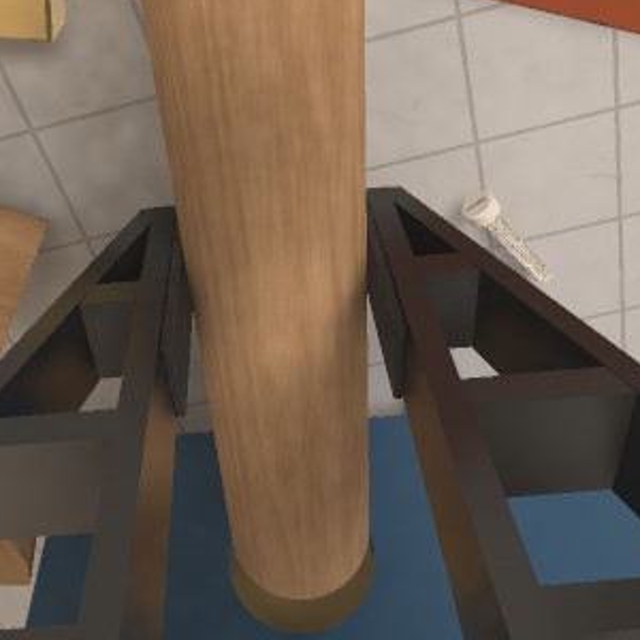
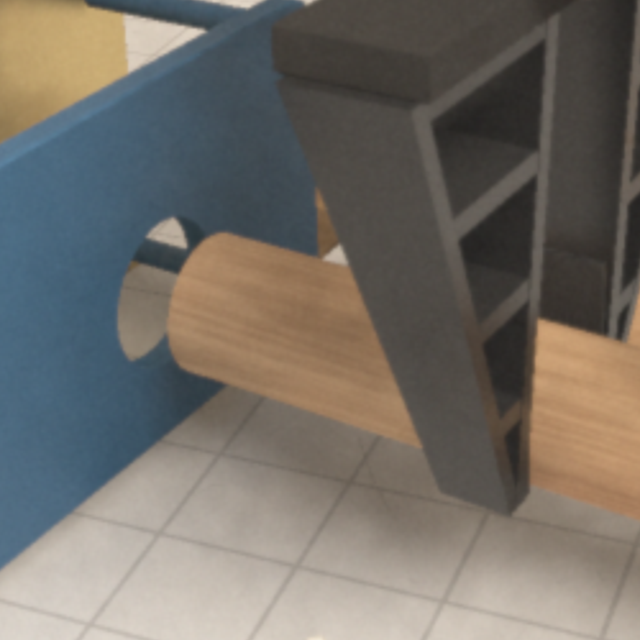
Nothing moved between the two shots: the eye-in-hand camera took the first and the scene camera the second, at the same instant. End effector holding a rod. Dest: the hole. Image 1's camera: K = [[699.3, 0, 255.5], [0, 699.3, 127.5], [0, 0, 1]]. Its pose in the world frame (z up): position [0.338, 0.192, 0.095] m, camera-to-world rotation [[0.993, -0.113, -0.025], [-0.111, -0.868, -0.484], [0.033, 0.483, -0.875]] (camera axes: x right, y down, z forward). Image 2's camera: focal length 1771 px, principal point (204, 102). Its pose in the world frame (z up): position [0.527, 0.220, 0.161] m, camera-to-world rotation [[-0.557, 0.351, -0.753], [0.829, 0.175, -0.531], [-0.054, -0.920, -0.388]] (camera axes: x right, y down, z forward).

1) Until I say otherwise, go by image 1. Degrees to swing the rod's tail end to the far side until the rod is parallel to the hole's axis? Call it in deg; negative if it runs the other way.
0.0
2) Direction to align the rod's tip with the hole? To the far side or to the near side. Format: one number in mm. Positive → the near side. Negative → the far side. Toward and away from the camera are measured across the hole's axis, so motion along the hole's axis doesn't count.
-0.9
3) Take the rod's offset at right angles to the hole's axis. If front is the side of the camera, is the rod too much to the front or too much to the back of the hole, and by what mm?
Too much to the front, 0.9 mm.
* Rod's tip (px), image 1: (299, 526)
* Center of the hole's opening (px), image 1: (300, 552)
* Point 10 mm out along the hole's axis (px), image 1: (297, 515)
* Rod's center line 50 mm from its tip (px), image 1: (278, 284)
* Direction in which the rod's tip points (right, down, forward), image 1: [0.08, 0.87, 0.48]
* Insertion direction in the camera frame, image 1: [0.08, 0.87, 0.48]
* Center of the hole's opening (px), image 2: (165, 292)
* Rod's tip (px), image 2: (210, 302)
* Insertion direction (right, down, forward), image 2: [-0.81, -0.18, 0.55]
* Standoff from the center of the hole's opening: 8.6 mm
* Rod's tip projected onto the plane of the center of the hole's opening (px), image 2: (164, 288)
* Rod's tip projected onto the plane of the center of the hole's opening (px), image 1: (302, 557)
